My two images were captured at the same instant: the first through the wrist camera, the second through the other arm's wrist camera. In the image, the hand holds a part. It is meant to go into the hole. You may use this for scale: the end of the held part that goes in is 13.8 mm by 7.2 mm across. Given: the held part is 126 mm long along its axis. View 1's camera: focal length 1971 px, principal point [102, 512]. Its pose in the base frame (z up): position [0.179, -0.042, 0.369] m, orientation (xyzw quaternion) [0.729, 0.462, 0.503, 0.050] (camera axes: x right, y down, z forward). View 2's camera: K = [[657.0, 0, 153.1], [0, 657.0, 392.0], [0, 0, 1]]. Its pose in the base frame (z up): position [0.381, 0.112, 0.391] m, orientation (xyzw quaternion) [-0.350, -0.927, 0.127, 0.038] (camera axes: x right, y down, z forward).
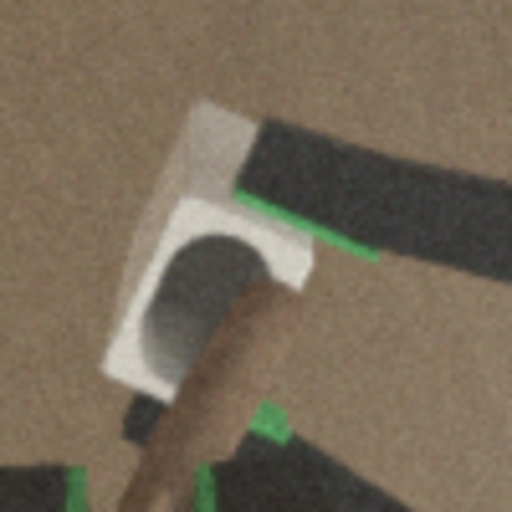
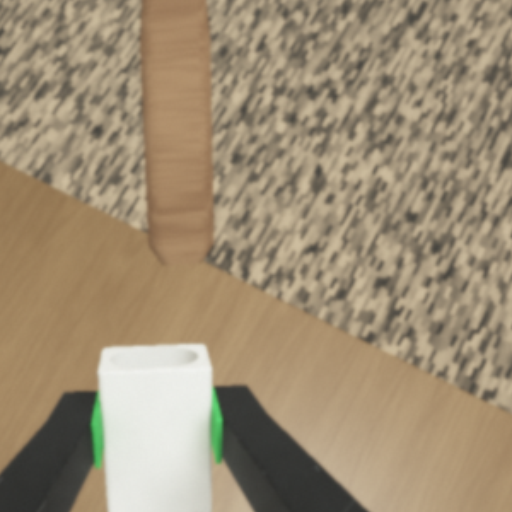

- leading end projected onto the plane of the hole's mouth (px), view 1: [259, 279]
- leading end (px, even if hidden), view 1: [259, 328]
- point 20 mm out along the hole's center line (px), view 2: [150, 269]
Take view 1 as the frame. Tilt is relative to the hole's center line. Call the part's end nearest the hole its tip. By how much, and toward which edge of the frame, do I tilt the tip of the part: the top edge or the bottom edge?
3° toward the top edge
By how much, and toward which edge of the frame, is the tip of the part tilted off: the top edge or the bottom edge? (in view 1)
3° toward the bottom edge
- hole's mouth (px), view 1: [205, 313]
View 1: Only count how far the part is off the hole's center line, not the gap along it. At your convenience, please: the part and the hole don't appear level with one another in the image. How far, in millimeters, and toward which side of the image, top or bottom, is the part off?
Toward the top, 4 mm
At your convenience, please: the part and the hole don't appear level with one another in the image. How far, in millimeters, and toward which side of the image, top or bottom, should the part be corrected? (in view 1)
Toward the bottom, 4 mm
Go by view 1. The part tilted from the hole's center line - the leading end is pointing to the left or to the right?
right
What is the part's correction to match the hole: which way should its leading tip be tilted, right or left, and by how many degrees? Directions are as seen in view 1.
Left, 7 degrees
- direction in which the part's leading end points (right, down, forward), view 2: [0.04, 0.97, 0.23]
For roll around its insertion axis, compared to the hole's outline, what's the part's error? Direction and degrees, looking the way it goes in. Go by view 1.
Clockwise 4°
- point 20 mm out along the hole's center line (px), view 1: [201, 360]
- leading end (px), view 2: [181, 264]
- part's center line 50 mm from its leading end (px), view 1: [187, 452]
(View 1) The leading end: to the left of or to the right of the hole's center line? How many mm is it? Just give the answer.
right, 6 mm
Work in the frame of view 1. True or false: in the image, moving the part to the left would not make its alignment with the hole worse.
True
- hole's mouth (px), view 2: [154, 357]
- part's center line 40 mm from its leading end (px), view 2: [175, 57]
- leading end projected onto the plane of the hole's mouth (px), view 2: [183, 362]
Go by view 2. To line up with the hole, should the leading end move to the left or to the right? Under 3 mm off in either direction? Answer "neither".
left
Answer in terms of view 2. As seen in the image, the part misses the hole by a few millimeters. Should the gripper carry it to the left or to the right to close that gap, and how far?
To the left, 7 mm
